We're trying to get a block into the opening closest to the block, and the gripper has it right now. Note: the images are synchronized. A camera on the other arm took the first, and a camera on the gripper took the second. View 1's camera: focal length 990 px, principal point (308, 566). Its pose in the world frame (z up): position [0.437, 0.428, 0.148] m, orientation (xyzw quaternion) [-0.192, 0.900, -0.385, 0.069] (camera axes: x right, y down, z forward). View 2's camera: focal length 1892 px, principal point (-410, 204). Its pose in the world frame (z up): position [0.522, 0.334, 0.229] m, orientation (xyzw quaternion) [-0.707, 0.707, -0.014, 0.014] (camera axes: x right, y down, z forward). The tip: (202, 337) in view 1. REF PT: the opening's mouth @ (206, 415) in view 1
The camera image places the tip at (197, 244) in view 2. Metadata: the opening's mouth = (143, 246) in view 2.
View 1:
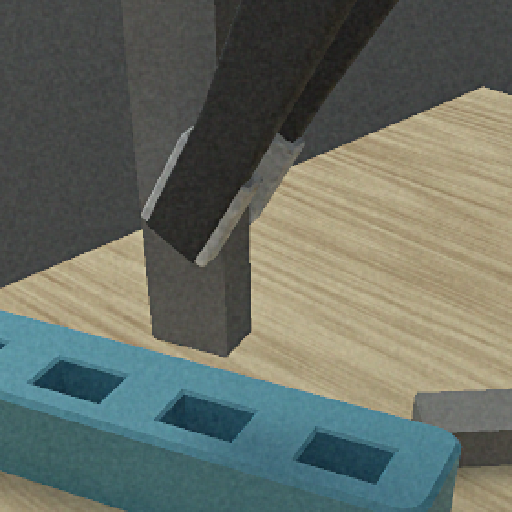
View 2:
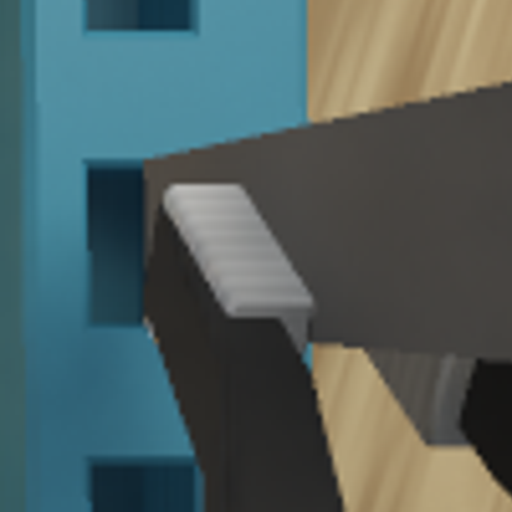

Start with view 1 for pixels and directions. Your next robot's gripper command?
It's lined up and straight, so push it straight in.
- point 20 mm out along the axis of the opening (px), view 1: (202, 333)
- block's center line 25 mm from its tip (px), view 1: (195, 218)
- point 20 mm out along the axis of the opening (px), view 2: (202, 242)
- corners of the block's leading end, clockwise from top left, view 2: (149, 167), (242, 167), (244, 321), (151, 321)
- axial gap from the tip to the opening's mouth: 19.1 mm
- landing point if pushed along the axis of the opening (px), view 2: (141, 247)
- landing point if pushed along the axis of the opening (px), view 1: (206, 415)
